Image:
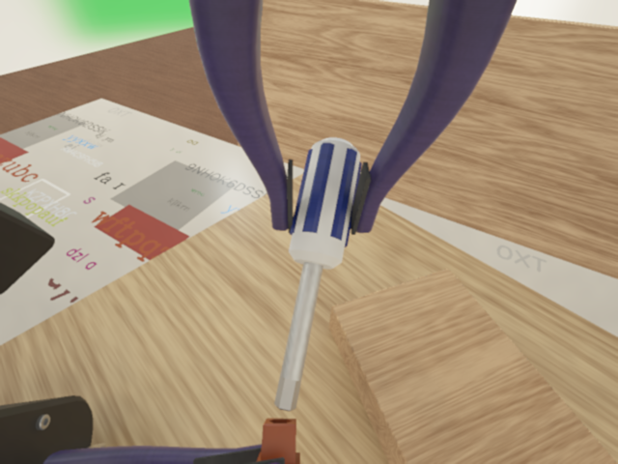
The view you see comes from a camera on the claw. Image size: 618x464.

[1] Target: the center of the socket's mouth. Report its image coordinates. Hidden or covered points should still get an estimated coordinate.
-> [280, 421]
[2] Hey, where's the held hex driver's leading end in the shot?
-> [284, 407]
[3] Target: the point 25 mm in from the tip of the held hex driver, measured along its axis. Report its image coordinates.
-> [299, 334]
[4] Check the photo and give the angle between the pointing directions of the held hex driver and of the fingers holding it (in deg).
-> 67
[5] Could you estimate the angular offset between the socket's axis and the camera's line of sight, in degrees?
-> 80
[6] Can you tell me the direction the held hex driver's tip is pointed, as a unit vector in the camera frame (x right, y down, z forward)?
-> [-0.20, 0.95, -0.24]
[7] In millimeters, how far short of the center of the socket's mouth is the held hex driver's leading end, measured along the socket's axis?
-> 3.7 mm
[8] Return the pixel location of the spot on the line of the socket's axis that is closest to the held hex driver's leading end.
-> [281, 408]
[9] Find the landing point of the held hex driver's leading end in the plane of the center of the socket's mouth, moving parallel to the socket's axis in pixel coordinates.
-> [284, 419]
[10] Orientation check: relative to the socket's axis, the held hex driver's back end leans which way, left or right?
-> Right
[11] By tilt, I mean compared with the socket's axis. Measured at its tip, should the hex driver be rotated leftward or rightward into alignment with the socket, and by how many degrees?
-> Rightward, 10°
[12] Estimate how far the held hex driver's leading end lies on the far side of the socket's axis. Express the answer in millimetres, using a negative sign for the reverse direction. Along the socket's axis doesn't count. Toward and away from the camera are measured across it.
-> 2.0
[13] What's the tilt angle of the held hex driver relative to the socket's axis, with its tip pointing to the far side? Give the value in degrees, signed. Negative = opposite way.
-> 8
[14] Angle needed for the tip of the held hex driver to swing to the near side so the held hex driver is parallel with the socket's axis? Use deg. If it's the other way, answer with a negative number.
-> 8
